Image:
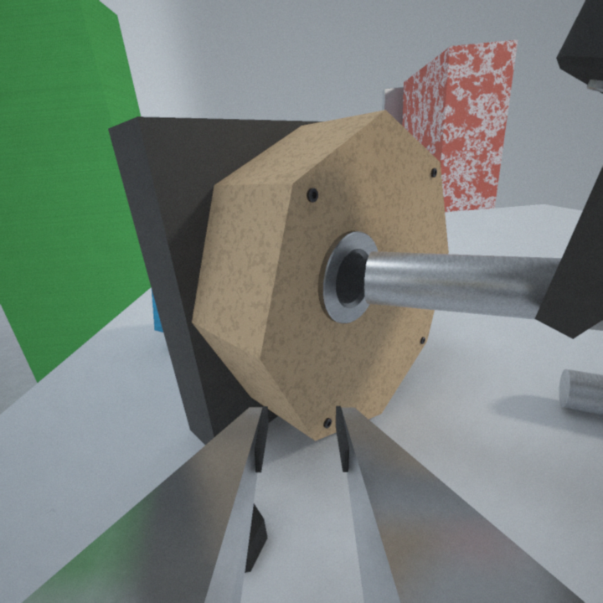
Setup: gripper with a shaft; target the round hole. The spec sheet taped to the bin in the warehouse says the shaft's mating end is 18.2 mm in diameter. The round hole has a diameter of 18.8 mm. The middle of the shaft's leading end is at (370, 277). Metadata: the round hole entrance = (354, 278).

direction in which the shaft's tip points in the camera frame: [-0.92, -0.09, 0.38]
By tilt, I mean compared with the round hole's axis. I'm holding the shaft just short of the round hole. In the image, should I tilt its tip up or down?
Up
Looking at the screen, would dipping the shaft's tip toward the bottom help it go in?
No
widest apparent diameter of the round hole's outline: 53 px
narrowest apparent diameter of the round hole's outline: 30 px
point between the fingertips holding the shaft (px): (565, 306)
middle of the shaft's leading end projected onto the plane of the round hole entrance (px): (357, 275)
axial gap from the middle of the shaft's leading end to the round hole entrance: 6 mm
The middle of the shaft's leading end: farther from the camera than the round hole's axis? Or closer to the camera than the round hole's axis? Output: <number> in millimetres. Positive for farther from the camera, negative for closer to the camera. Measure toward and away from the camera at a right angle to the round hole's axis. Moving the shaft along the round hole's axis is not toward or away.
1
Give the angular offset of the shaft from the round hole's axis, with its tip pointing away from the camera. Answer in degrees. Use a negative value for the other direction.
-21
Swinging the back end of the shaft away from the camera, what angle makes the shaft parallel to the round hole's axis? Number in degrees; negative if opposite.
-21
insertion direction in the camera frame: [-0.71, -0.21, 0.67]
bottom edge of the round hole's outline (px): (349, 304)
